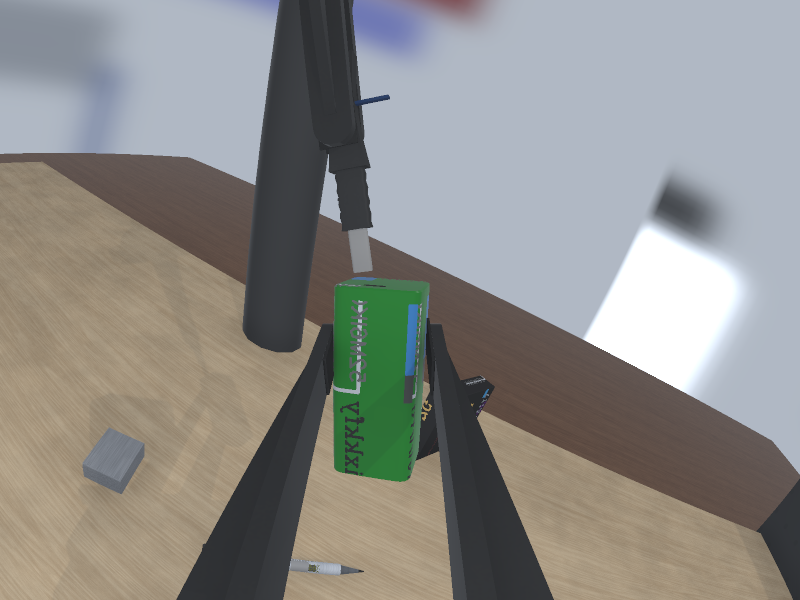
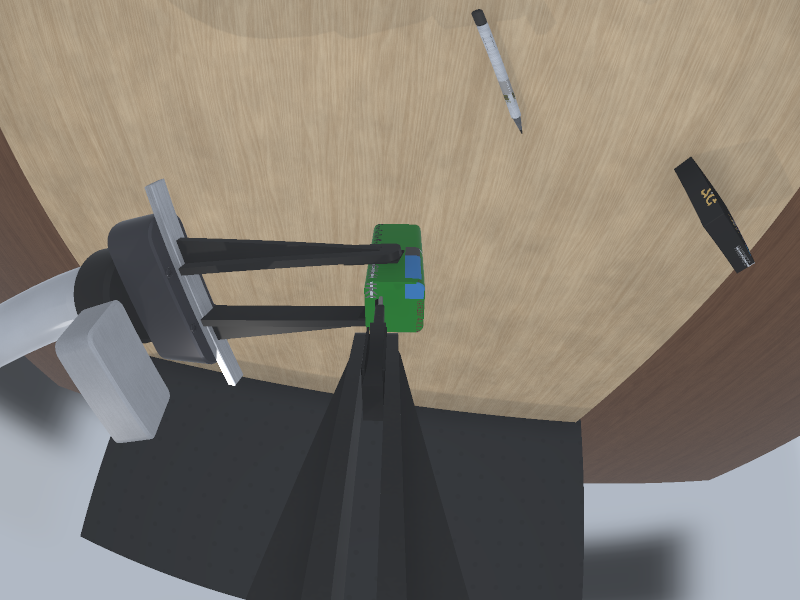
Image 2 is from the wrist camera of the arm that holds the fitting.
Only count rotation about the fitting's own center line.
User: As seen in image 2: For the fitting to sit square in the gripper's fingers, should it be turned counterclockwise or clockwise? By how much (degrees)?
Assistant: 0°
